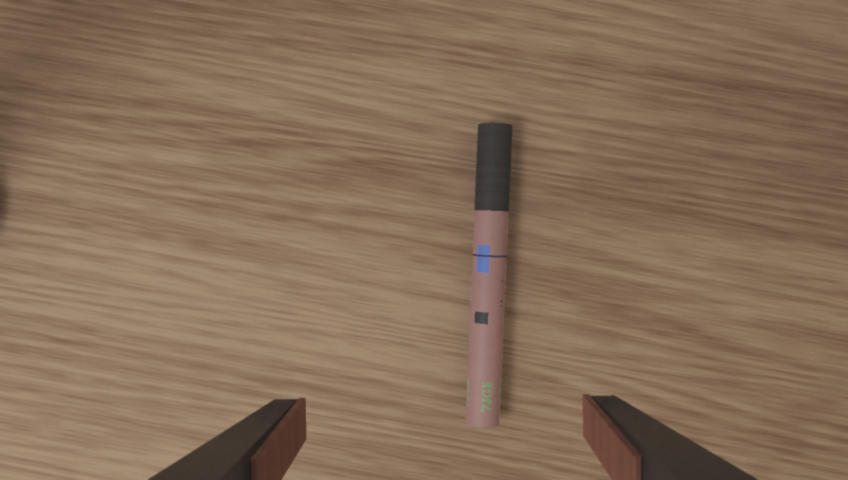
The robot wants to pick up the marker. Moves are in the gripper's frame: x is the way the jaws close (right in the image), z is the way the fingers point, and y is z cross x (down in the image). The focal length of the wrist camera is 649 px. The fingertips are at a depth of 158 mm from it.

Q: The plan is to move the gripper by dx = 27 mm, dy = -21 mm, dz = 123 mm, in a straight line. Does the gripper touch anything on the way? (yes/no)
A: no

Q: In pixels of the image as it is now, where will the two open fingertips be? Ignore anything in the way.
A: (425, 282) and (581, 279)

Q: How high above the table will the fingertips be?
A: 34 mm
